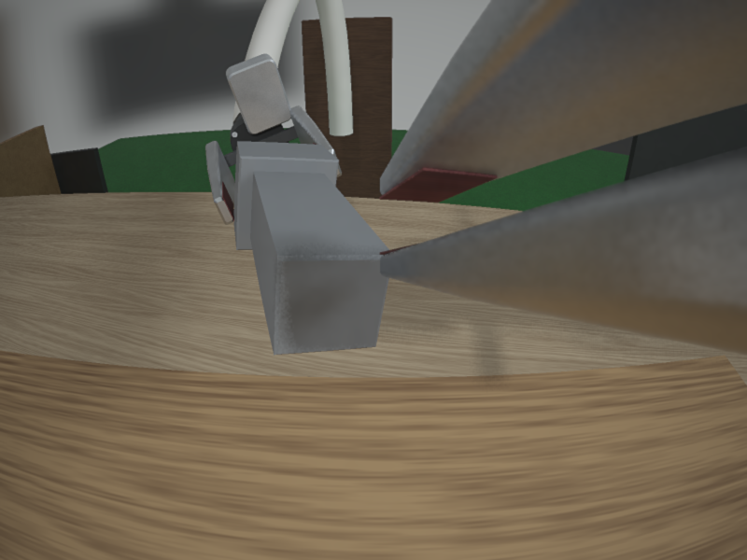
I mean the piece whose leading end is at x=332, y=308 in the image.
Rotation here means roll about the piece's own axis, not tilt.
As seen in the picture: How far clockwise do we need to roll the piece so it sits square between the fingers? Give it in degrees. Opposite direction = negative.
-25.8

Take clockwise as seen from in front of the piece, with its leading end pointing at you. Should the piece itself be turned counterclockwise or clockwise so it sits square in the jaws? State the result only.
Counterclockwise
